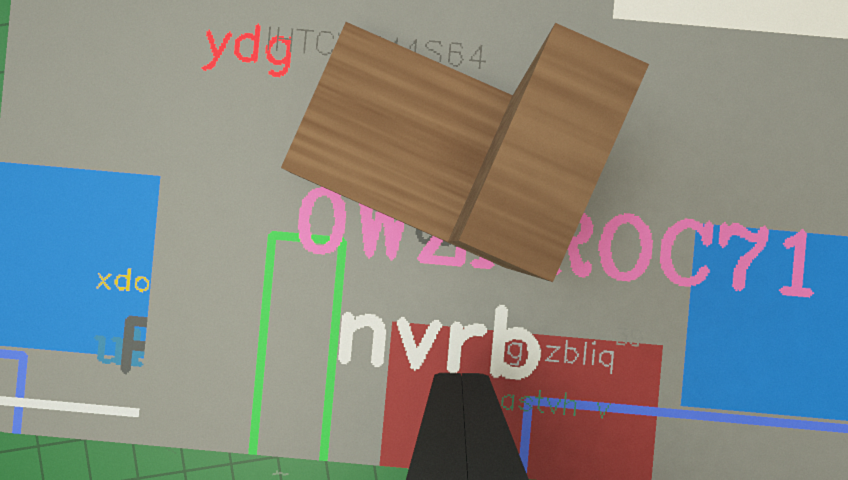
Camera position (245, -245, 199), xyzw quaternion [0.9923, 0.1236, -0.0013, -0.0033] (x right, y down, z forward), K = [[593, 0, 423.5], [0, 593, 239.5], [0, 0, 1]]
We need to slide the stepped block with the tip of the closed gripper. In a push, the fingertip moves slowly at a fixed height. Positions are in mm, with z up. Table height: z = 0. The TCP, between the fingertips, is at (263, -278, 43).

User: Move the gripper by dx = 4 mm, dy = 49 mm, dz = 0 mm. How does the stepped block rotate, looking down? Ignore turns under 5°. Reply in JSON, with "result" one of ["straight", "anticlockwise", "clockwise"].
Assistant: {"result": "anticlockwise"}

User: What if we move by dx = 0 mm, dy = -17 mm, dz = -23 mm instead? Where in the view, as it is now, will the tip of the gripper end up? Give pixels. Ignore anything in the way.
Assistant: (441, 421)

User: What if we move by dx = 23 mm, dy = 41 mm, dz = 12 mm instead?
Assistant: (598, 252)

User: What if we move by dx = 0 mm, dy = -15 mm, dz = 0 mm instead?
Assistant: (446, 437)

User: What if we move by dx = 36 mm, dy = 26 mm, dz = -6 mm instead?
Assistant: (612, 317)

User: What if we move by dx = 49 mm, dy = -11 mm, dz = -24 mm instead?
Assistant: (603, 438)
